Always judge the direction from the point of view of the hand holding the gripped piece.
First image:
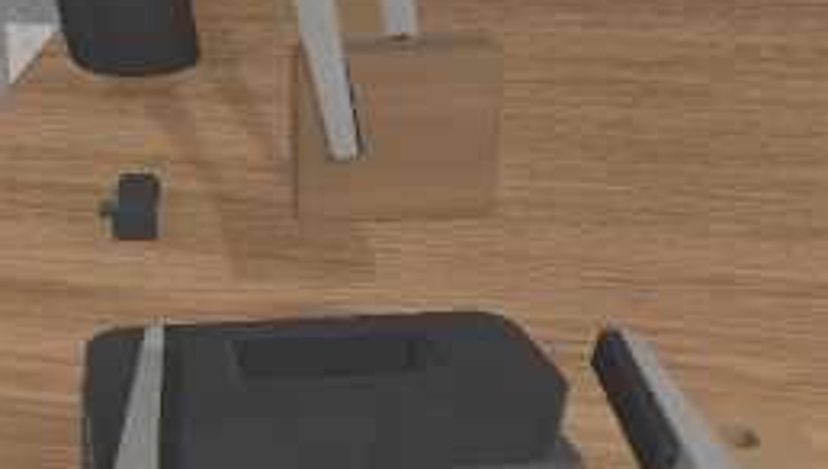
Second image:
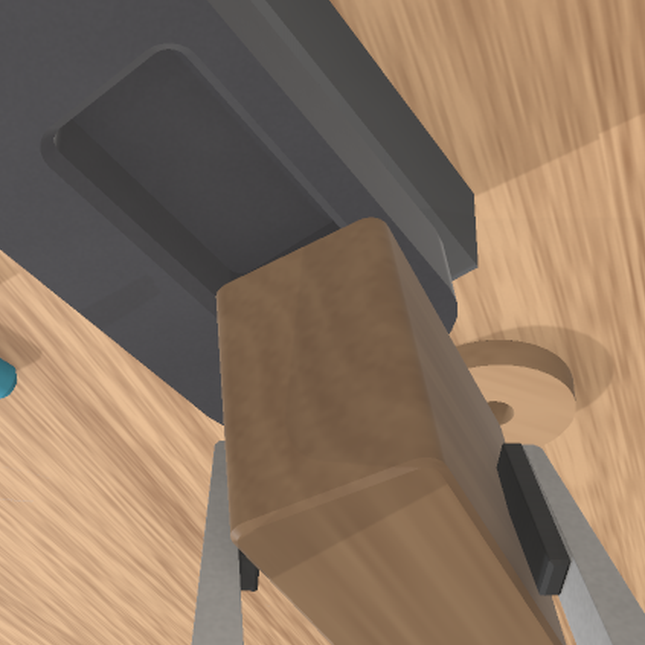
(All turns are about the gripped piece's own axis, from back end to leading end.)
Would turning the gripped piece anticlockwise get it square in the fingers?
no
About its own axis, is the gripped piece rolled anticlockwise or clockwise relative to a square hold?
anticlockwise
